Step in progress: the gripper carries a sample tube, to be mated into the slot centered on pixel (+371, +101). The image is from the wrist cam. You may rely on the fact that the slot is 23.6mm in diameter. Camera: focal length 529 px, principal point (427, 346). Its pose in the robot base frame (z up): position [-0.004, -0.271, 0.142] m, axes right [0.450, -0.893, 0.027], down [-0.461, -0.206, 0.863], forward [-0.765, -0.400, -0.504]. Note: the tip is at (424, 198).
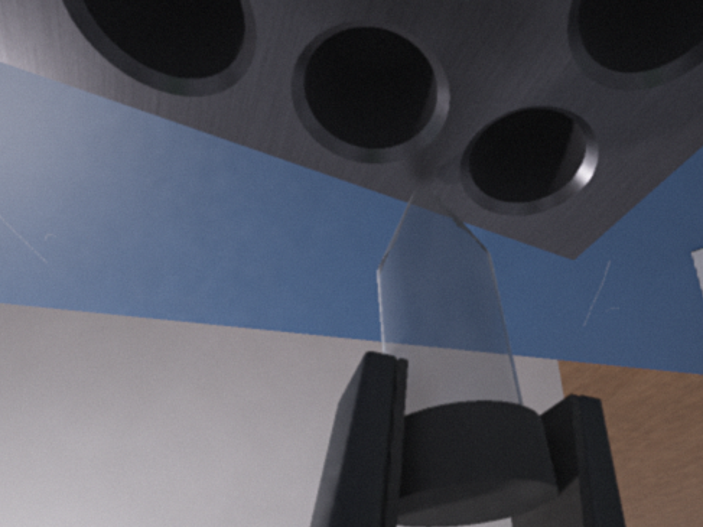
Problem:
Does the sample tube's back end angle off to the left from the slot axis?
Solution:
no

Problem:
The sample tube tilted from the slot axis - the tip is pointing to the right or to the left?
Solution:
left

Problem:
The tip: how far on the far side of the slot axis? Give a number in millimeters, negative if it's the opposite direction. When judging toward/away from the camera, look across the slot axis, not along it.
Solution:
19.1

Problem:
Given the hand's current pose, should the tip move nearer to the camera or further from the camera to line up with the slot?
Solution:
nearer

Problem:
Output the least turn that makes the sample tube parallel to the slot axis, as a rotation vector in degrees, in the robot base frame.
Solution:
[-4, -2, 0]

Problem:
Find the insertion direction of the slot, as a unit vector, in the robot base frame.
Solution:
[0.00, 0.00, -1.00]

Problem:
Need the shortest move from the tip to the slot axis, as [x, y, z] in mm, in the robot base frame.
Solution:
[13.3, 17.0, 0.0]

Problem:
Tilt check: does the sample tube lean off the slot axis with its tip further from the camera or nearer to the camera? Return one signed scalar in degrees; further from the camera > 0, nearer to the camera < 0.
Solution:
0

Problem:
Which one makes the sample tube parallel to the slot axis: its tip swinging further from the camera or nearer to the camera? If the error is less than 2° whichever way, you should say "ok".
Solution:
ok

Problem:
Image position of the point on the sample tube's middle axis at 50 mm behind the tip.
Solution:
(457, 425)

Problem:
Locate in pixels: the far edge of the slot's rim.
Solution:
(374, 155)

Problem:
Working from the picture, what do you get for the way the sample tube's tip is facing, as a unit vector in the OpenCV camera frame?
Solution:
[-0.11, -0.86, 0.50]

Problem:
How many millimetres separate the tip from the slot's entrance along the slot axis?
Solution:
3.7 mm

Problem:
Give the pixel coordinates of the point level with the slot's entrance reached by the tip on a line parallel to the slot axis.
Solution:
(423, 185)

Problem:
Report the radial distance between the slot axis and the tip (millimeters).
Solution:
21.6 mm
